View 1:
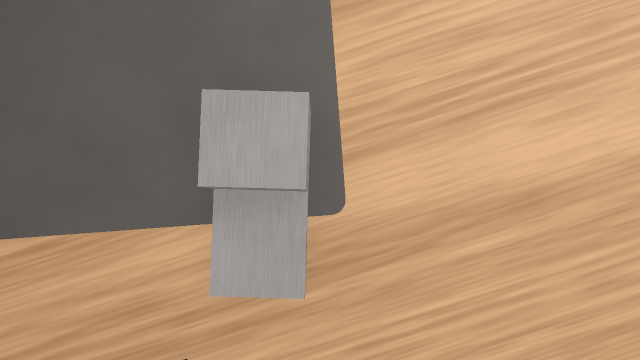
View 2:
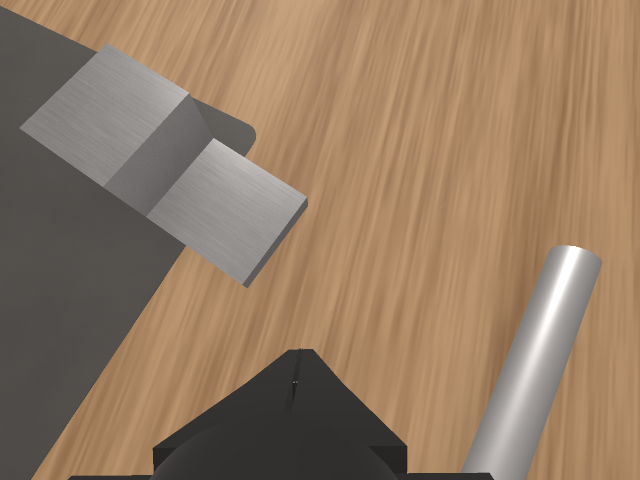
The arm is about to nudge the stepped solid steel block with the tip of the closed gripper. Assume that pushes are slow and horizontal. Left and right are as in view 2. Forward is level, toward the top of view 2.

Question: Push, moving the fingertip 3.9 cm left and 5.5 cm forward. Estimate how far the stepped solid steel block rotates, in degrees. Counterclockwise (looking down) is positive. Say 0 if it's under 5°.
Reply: 0

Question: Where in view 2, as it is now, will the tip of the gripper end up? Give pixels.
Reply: (223, 249)

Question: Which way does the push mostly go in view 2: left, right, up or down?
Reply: up

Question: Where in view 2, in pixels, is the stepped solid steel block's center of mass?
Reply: (157, 158)

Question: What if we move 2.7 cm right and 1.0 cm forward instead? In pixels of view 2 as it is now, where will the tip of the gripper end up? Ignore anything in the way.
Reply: (360, 343)

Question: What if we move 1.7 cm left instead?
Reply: (263, 367)
